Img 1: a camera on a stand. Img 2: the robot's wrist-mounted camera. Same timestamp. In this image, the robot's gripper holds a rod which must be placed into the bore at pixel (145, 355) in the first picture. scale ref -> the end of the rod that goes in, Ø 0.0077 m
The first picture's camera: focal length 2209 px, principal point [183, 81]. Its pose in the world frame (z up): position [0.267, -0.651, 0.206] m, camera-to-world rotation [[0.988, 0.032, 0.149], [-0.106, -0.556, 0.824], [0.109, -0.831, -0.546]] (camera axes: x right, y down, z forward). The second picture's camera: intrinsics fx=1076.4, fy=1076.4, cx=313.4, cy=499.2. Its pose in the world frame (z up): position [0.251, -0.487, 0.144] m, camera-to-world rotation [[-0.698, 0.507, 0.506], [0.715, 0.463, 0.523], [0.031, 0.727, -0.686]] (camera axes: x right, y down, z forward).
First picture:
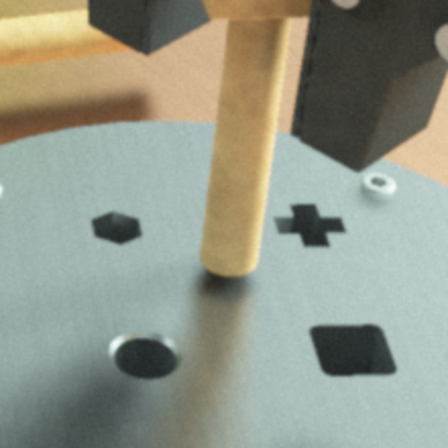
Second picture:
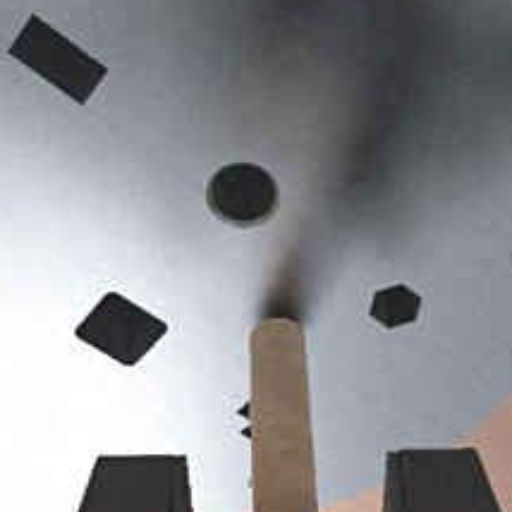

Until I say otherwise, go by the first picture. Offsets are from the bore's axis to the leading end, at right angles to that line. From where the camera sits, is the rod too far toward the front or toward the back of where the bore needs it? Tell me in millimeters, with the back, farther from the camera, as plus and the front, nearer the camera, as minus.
+19.4 mm

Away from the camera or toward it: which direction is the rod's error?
Away from the camera.

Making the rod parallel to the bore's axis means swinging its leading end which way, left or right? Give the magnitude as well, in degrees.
left, 1°
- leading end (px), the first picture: [228, 258]
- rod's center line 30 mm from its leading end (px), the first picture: [253, 67]
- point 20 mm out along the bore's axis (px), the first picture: [162, 228]
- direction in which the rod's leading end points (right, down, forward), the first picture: [-0.09, 0.84, 0.54]
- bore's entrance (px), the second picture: [243, 195]
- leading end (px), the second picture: [277, 340]
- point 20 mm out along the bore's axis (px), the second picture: [240, 292]
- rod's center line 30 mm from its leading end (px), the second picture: [284, 501]
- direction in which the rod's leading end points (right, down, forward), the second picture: [-0.05, -0.73, 0.68]
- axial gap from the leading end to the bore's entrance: 2.1 mm
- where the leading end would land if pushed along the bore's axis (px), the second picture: [277, 331]
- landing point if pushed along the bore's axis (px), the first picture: [226, 270]

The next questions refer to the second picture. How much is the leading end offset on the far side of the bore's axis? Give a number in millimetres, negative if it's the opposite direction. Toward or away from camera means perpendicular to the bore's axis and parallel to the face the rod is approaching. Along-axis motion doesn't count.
20.8

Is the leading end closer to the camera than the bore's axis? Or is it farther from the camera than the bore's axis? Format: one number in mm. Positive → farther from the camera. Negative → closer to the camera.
20.8

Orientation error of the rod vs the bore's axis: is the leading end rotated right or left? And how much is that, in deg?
left, 1°
